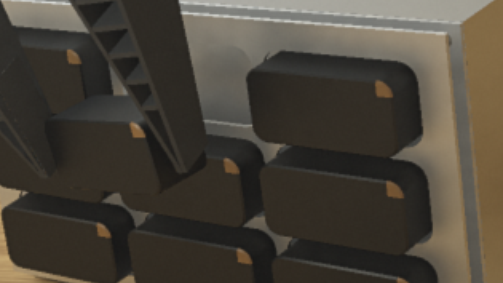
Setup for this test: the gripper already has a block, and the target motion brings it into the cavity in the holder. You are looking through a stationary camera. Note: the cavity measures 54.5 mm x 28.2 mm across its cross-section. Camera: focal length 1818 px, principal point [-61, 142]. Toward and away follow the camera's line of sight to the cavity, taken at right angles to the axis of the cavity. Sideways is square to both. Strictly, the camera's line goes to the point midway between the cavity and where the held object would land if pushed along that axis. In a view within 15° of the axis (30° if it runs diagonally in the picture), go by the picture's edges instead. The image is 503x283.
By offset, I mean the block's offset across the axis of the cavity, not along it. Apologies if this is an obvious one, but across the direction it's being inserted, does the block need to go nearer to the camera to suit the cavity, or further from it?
nearer
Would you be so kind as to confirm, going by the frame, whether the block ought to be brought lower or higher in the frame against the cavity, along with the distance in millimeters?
Higher, 7.2 mm
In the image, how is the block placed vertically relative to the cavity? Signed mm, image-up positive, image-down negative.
-7.2 mm
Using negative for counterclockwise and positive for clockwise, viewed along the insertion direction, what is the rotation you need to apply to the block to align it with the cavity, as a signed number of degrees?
+9°
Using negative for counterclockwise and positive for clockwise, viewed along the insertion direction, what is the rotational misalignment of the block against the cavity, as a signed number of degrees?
-9°
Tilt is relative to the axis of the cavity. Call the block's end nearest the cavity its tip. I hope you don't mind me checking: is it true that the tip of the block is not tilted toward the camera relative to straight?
No
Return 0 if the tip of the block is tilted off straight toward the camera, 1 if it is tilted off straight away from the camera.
0
